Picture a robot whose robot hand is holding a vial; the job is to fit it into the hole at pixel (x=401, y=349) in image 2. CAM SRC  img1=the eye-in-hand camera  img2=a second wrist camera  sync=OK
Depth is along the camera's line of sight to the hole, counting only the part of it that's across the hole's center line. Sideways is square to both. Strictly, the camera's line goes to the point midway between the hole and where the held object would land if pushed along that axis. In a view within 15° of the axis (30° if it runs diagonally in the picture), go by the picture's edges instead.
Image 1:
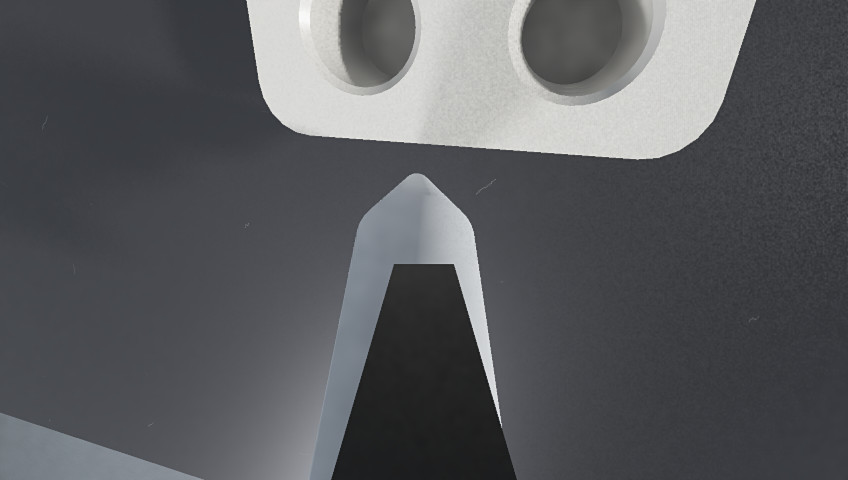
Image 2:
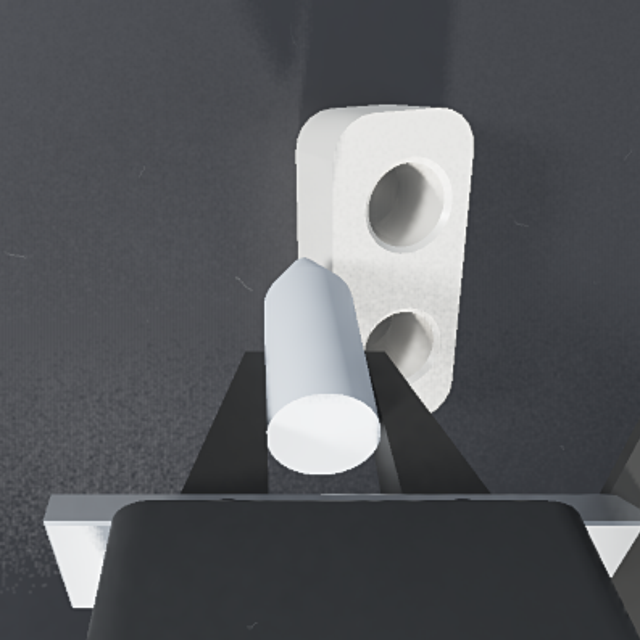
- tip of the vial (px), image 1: (416, 183)
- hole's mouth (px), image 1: (582, 28)
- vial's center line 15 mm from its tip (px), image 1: (415, 226)
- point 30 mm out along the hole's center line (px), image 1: (610, 18)
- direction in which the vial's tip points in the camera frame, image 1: [0.00, -0.66, 0.75]
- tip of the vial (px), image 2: (303, 266)
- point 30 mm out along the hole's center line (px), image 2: (454, 391)
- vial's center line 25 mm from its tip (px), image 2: (309, 318)
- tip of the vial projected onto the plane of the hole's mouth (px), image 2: (302, 265)
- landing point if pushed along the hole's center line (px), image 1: (418, 182)
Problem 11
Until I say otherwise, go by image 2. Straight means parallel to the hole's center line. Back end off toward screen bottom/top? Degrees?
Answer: Toward screen bottom, 20.8°
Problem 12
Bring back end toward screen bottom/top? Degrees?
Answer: Toward screen top, 20.8°
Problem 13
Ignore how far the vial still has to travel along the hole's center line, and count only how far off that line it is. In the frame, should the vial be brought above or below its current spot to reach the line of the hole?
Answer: Below
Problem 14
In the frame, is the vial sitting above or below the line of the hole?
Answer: Above
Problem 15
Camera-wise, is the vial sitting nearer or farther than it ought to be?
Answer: nearer
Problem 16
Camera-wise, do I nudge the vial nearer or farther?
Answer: farther
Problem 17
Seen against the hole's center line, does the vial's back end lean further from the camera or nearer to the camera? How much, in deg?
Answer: 2.1° nearer
